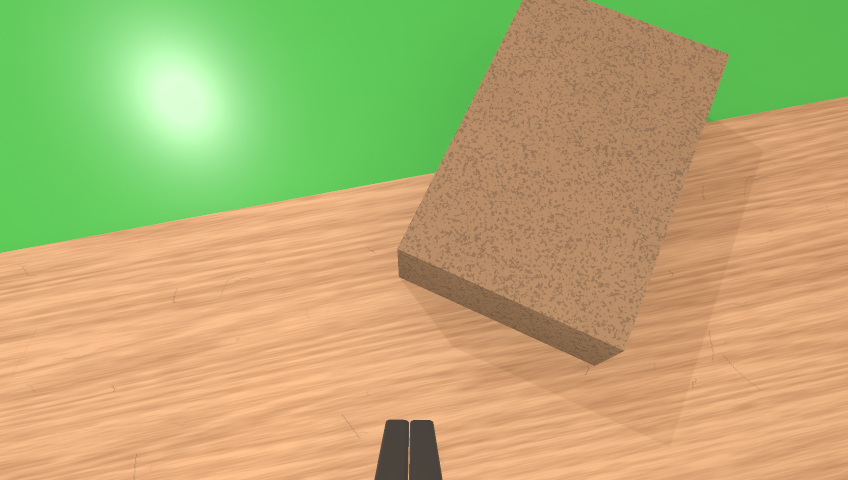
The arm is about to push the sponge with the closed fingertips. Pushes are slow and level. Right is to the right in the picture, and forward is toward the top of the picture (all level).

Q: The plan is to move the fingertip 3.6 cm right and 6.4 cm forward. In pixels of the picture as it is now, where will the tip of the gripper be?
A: (538, 214)

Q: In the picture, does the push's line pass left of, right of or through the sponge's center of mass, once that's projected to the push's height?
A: Through it

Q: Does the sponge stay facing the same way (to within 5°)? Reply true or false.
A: true

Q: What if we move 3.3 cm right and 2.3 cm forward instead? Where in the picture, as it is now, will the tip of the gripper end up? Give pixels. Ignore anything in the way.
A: (538, 362)
